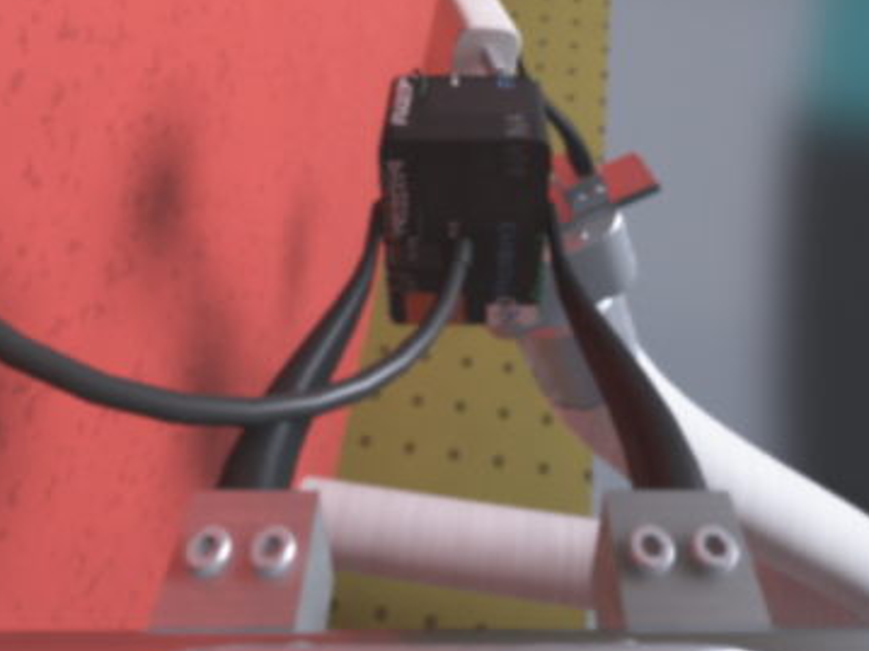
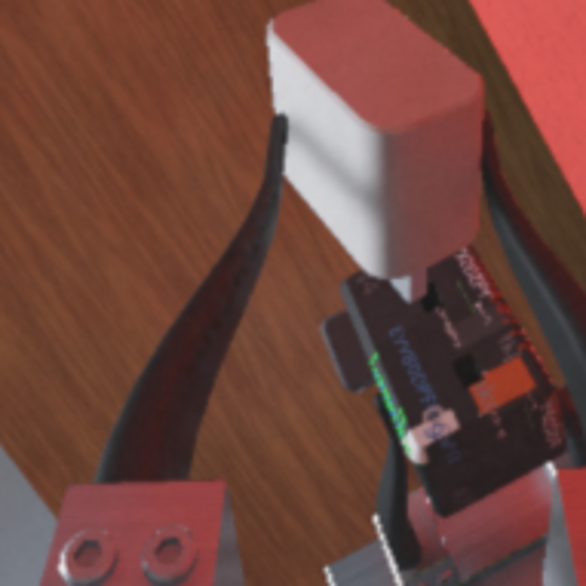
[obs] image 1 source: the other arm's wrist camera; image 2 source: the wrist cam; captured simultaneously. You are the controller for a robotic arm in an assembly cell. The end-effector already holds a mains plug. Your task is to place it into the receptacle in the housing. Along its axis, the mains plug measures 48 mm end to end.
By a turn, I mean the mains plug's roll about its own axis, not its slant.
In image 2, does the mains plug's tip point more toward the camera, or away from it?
away
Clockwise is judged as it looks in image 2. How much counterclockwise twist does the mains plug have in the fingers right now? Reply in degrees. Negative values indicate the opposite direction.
32
